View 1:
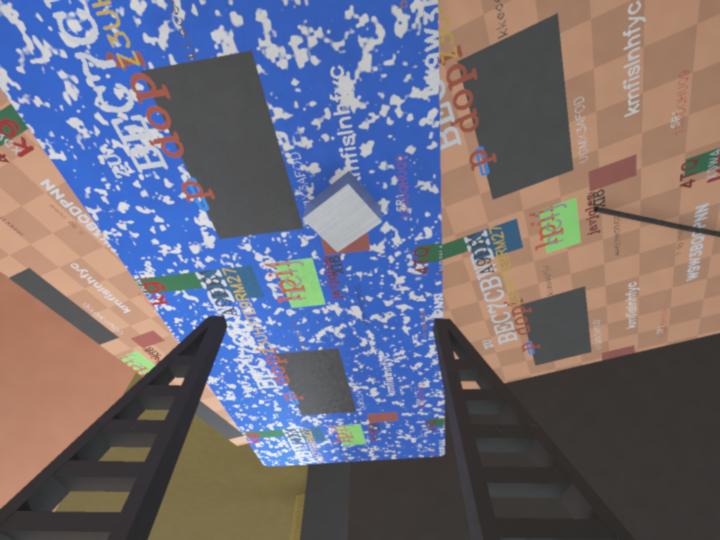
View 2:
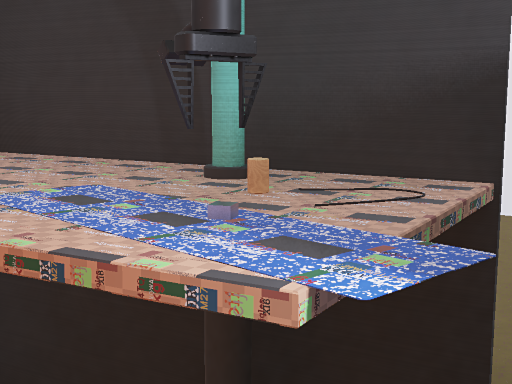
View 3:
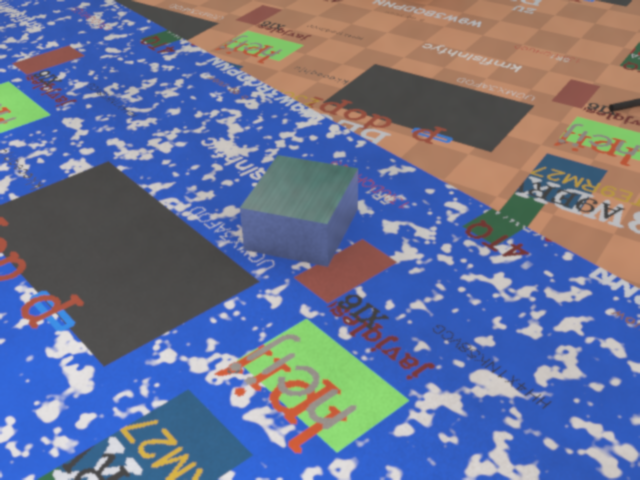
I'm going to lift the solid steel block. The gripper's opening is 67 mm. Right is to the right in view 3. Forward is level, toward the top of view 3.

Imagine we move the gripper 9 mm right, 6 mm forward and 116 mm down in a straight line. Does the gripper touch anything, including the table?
Yes.
